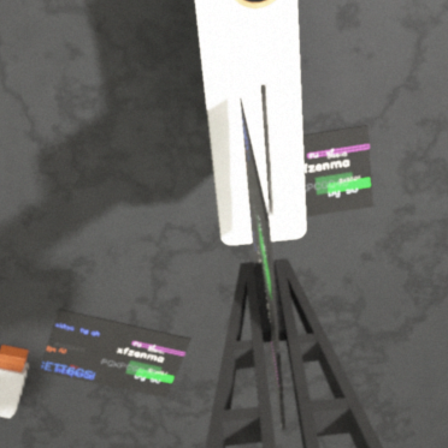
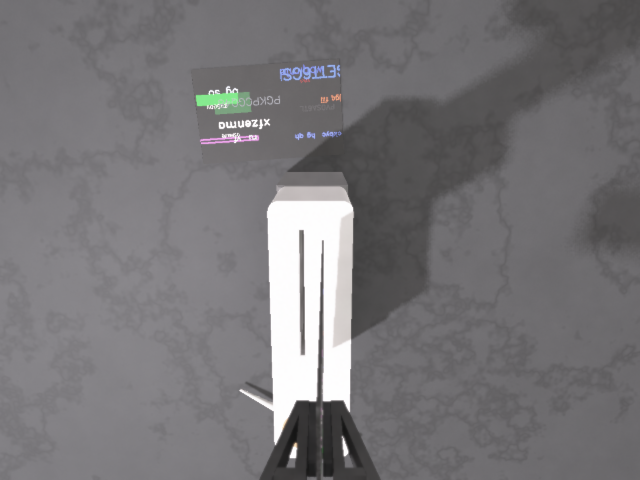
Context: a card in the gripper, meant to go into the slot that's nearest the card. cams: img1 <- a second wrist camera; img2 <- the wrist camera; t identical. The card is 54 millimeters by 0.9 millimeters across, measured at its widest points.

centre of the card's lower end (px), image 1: [246, 169]
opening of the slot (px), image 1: [267, 154]
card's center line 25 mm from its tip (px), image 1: [252, 202]
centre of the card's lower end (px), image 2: [322, 305]
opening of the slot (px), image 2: [302, 295]
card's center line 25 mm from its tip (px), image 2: [322, 342]
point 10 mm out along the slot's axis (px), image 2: [301, 305]
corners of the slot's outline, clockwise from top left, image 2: [298, 230], [304, 230], [305, 355], [300, 355]
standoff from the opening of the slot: 0.0103 m
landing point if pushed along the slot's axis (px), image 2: [322, 295]
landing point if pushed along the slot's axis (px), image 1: [244, 156]
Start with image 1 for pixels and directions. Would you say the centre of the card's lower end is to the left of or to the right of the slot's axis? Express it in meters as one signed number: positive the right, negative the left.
-0.0083
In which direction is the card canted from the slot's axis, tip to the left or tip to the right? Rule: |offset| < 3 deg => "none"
none
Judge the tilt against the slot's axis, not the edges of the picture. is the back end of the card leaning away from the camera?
no
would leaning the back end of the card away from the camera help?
yes
